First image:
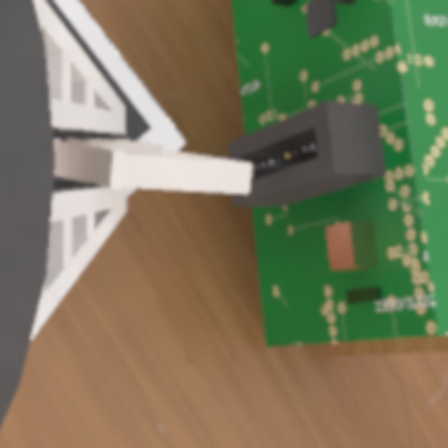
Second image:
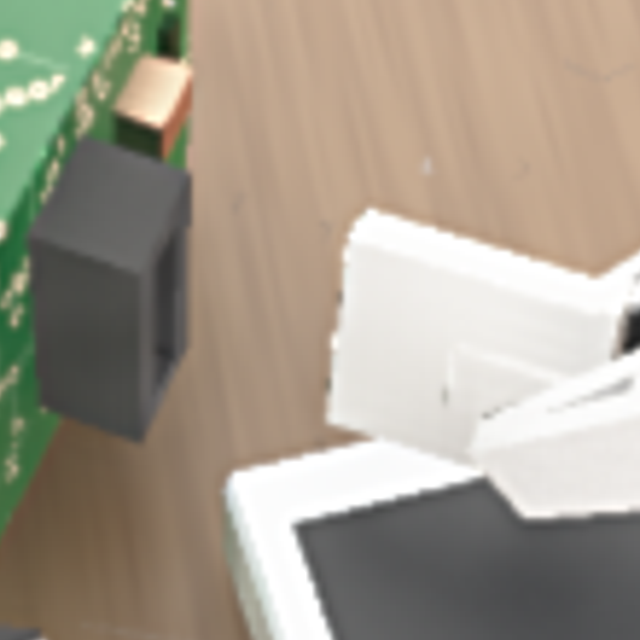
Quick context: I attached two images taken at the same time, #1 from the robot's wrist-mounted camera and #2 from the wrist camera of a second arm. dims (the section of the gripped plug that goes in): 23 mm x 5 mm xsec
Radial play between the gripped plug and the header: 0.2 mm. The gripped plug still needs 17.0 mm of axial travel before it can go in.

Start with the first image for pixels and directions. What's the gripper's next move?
Tilt the gripped plug's rear end 3 deg away from the camera, pivoting on its leading end. Roll it 18 deg counterclockwise, as seen from its rear end. Move the gripped plug 3.1 mm up in the image and 4.5 mm away from the camera. Then guide it straight in.

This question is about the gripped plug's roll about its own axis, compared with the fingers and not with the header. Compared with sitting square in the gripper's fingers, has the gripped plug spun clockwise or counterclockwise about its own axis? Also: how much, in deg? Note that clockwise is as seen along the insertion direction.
5 deg clockwise
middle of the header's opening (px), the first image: (276, 157)
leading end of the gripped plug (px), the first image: (210, 171)
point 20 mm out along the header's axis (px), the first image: (182, 152)
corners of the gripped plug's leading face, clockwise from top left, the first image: (175, 151), (253, 163), (250, 194), (172, 178)
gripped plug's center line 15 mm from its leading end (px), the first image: (135, 166)
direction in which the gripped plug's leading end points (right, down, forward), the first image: [0.86, 0.06, 0.50]
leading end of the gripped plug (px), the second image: (344, 316)
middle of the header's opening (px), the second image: (165, 312)
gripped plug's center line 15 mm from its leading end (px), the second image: (493, 364)
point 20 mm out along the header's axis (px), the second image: (356, 380)
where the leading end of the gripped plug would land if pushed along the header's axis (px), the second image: (181, 260)
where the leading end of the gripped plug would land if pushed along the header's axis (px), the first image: (290, 174)
